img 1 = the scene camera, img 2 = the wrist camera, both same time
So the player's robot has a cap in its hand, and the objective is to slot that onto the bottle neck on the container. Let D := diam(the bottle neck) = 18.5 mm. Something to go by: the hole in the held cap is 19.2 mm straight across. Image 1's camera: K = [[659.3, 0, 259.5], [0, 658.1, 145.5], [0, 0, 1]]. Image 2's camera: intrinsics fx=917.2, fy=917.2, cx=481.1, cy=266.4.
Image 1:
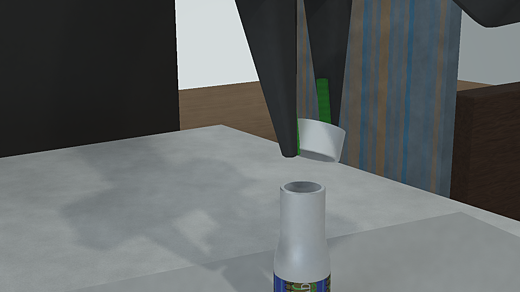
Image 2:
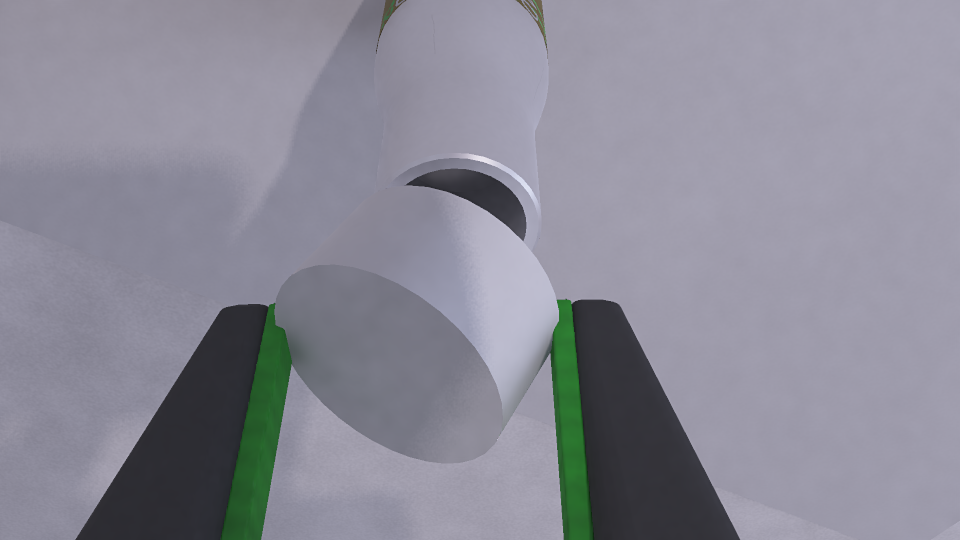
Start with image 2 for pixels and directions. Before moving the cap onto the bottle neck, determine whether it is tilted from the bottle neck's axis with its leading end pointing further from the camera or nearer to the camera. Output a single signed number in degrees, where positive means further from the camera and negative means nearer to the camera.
-3
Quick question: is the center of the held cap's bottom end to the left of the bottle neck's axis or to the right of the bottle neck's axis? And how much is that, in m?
left, 0.0004 m
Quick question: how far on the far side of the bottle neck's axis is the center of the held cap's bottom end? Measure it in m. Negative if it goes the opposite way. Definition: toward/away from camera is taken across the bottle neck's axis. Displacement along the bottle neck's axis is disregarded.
-0.0037
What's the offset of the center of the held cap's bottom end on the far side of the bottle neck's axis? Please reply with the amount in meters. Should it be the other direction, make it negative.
-0.0037
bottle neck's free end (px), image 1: [302, 186]
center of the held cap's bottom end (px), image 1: [311, 155]
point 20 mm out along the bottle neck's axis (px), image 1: [303, 138]
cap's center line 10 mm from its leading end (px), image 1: [316, 131]
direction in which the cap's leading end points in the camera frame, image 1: [-0.23, 0.96, -0.15]
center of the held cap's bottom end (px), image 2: [450, 285]
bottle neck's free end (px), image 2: [456, 227]
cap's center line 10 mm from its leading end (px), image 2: [395, 356]
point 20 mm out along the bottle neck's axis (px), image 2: [451, 361]
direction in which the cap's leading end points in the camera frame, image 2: [0.45, -0.60, 0.66]
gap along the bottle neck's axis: 0.0137 m
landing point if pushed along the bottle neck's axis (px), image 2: [453, 199]
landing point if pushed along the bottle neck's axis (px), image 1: [310, 188]
